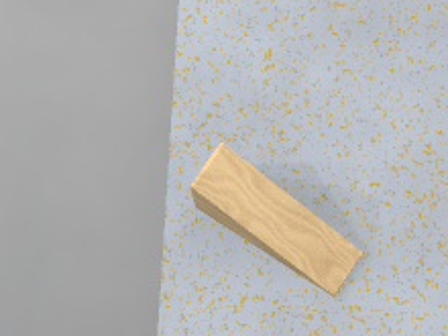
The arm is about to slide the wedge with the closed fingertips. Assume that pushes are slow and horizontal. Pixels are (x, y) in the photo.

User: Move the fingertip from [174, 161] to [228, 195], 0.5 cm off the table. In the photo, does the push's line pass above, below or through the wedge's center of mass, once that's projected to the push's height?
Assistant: Through it

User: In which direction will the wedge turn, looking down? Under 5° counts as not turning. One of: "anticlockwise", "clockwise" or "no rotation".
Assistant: no rotation
